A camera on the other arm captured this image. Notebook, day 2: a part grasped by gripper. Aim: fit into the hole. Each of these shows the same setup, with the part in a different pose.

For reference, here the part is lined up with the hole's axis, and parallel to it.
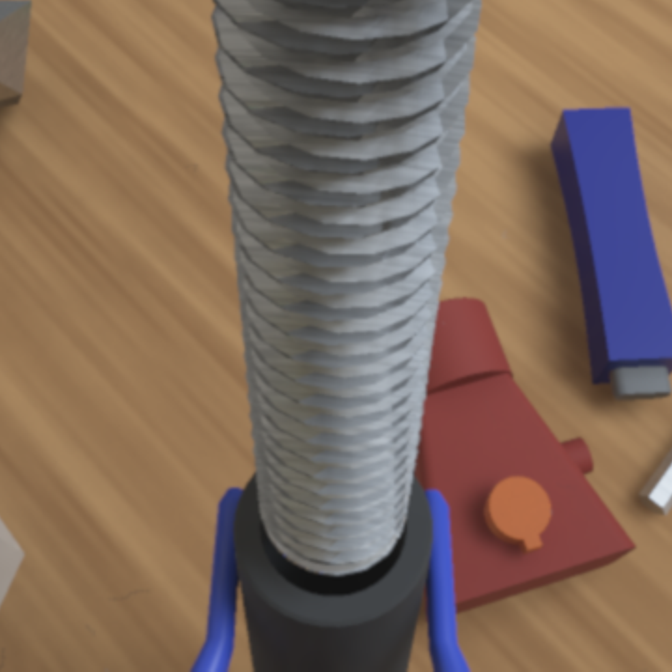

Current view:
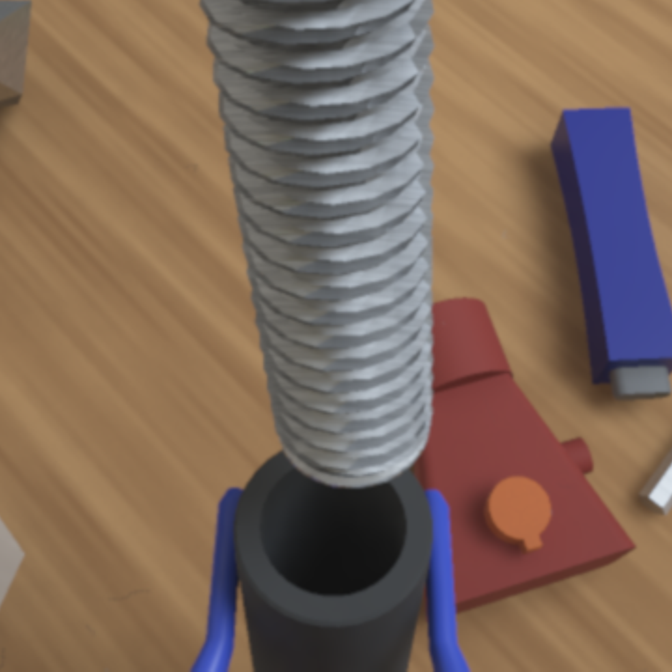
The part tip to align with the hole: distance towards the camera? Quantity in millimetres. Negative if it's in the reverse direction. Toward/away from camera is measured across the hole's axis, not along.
3.5

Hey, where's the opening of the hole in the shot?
(333, 523)

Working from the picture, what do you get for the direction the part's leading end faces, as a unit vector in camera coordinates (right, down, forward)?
[0.06, 0.73, 0.68]

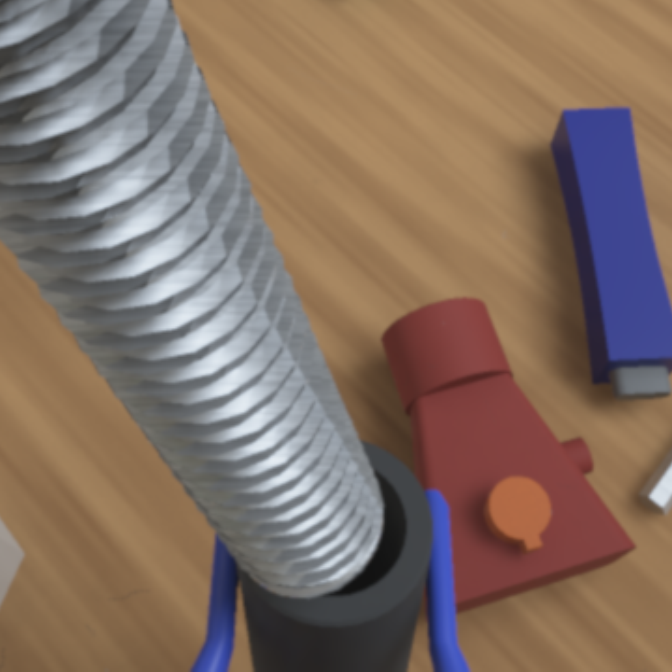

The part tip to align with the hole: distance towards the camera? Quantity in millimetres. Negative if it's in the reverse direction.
-3.9

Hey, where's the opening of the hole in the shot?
(333, 523)

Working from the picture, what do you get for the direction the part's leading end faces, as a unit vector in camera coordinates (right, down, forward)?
[0.22, 0.64, 0.74]

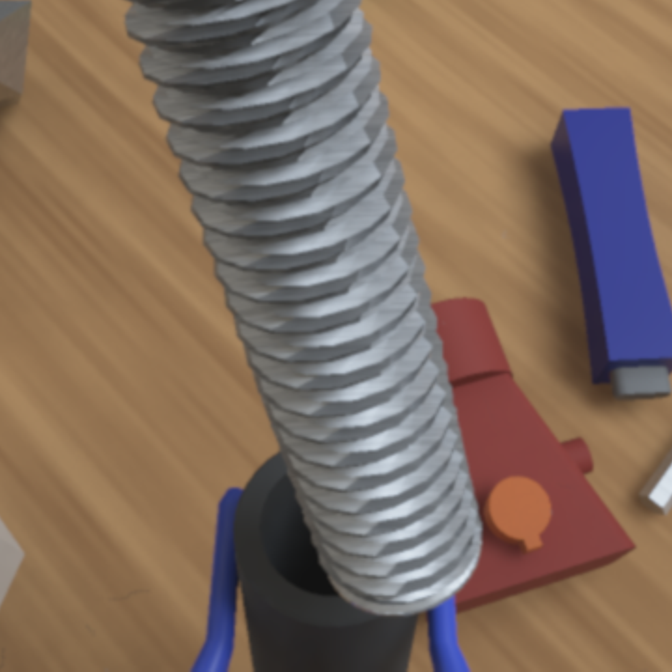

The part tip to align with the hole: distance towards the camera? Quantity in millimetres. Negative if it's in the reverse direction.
-6.8

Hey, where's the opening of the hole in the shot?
(333, 523)

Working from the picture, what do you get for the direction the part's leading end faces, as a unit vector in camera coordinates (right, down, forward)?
[0.22, 0.80, 0.55]
